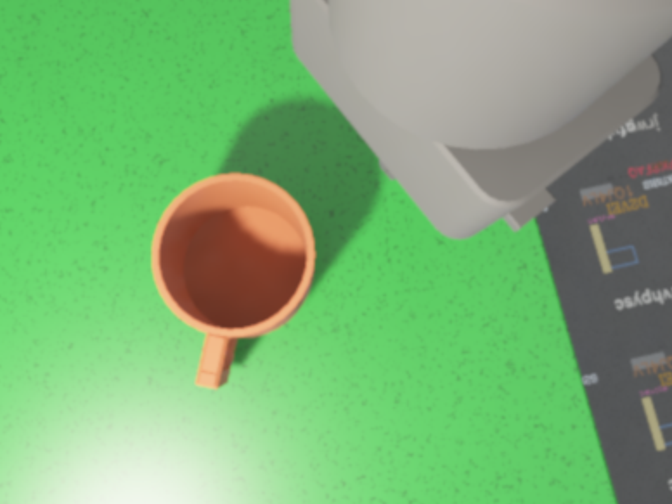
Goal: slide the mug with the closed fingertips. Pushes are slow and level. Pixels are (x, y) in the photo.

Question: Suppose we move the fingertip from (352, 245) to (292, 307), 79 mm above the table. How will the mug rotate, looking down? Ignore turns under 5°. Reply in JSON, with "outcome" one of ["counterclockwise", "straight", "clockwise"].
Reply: {"outcome": "clockwise"}
